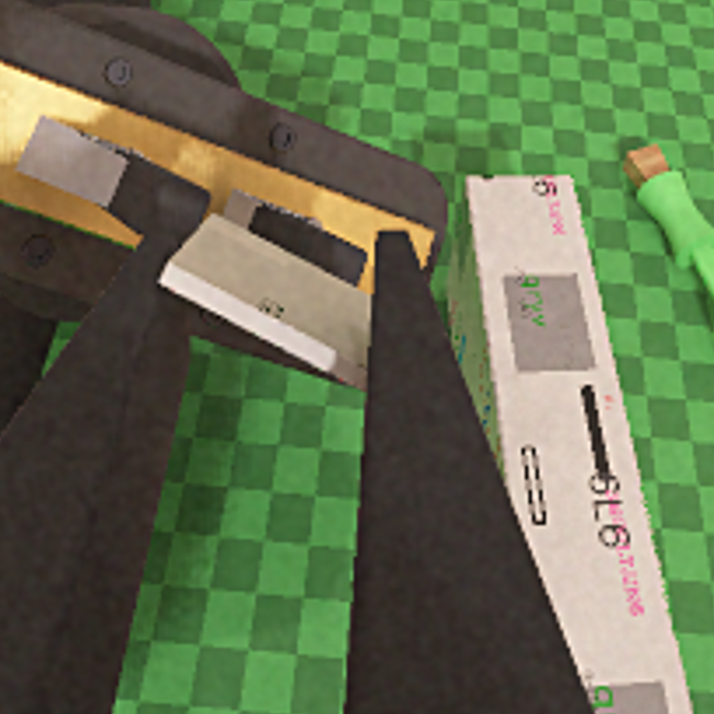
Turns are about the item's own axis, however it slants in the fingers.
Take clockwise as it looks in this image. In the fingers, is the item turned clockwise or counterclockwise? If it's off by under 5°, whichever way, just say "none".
Clockwise

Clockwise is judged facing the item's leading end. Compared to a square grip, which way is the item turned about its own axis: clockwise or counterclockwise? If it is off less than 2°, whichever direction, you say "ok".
Counterclockwise

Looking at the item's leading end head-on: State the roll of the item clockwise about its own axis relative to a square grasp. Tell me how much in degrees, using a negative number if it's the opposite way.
-27
